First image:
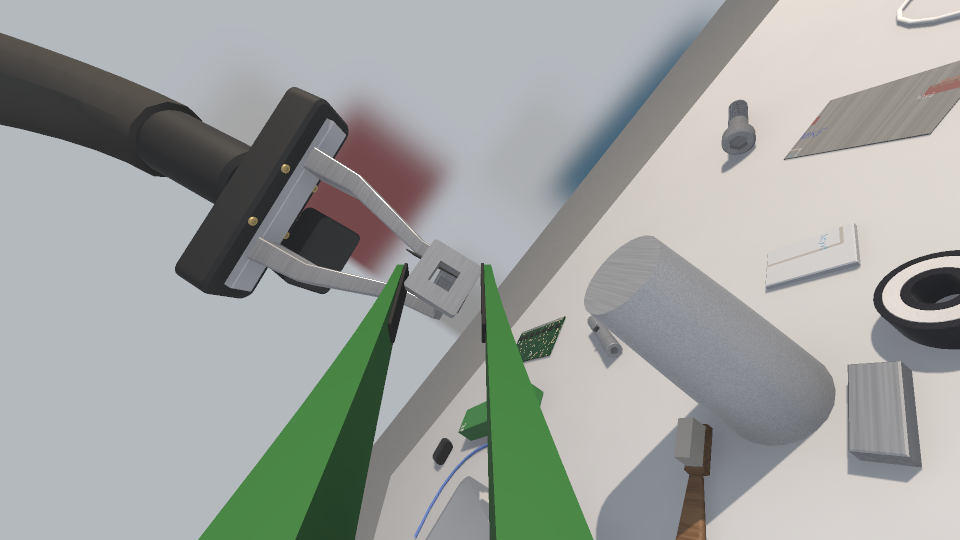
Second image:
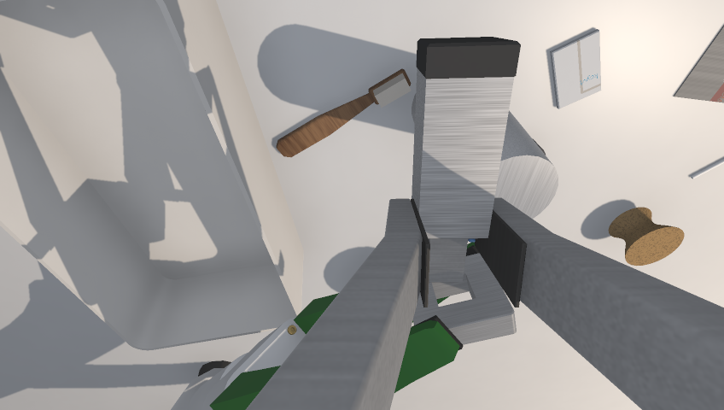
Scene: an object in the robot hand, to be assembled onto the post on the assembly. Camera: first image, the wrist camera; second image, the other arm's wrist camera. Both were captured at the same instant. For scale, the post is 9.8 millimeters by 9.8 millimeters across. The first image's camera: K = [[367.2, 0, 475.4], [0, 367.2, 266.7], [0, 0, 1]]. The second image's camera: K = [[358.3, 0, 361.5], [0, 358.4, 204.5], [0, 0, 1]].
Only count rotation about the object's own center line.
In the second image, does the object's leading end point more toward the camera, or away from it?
toward
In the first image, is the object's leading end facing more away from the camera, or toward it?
away
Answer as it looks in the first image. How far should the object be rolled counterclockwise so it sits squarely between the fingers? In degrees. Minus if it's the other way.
30
